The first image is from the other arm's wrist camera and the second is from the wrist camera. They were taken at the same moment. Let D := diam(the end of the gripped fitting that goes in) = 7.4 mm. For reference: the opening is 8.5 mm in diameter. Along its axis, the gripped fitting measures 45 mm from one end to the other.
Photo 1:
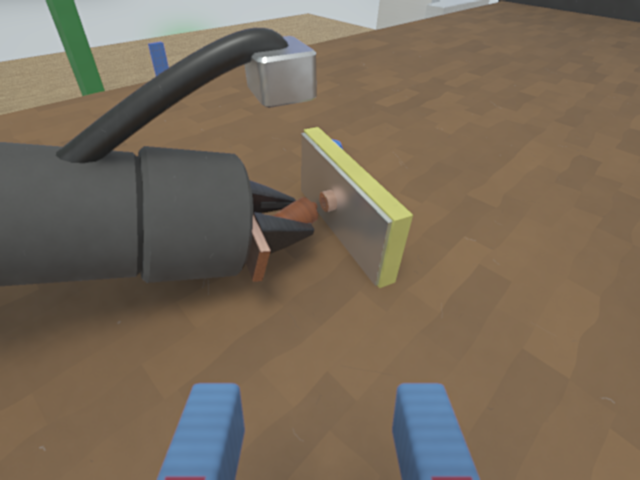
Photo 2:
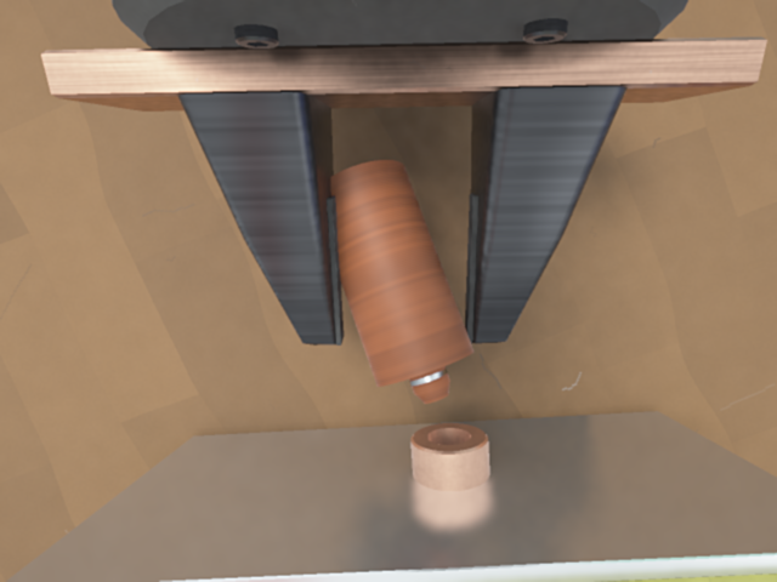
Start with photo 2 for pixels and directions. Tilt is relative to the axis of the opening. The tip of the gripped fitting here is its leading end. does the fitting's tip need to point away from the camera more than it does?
yes

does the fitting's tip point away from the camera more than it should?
no

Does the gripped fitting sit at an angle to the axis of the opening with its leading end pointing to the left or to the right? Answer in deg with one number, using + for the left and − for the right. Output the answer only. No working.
-16.9

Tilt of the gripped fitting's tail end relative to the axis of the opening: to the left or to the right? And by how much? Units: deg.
16.9° left
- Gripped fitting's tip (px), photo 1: (315, 204)
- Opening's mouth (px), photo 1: (323, 202)
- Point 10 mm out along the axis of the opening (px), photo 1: (311, 205)
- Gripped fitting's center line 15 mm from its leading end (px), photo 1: (299, 215)
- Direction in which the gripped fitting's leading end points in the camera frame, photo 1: [0.73, -0.53, 0.43]
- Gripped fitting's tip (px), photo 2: (436, 398)
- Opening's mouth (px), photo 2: (448, 436)
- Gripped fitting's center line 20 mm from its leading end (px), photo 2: (401, 301)
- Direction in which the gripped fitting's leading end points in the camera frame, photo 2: [0.34, 0.94, -0.10]
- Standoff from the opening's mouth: 7.9 mm
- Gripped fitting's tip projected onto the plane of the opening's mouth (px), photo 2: (438, 439)
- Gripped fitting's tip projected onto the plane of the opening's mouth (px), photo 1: (324, 202)
